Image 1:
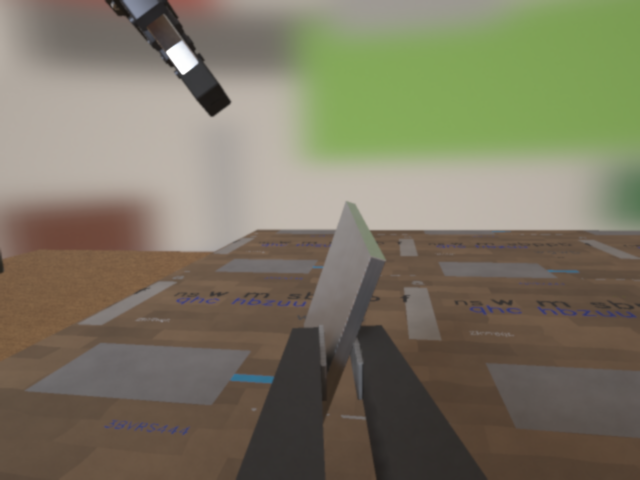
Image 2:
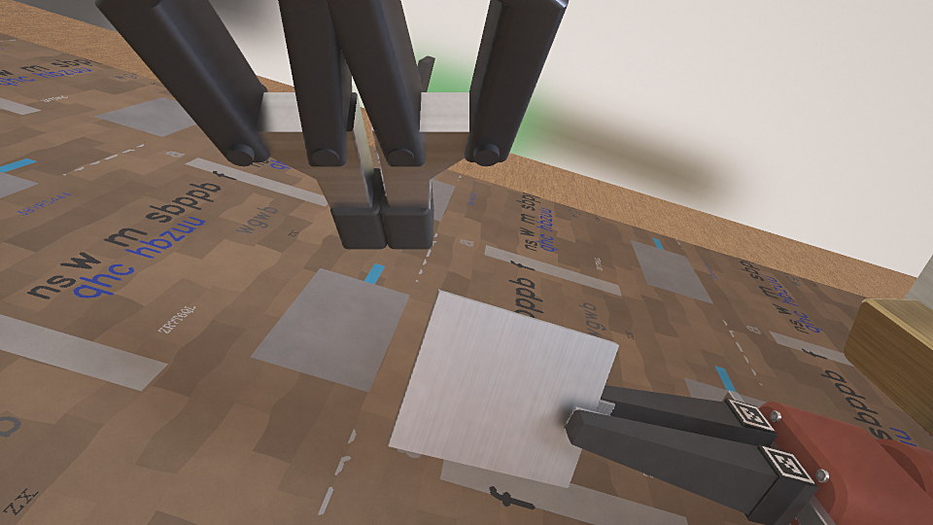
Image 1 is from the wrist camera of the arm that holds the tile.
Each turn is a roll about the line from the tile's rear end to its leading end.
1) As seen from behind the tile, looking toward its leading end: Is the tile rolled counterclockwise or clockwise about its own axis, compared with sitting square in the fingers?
Clockwise

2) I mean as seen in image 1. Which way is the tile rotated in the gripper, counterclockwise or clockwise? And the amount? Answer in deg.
19.0° clockwise

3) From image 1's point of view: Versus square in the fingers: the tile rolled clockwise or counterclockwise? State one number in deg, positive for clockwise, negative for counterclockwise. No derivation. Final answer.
19.0

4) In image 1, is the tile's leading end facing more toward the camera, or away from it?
Away

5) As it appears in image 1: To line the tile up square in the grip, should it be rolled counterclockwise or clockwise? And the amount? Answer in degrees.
19.0° counterclockwise
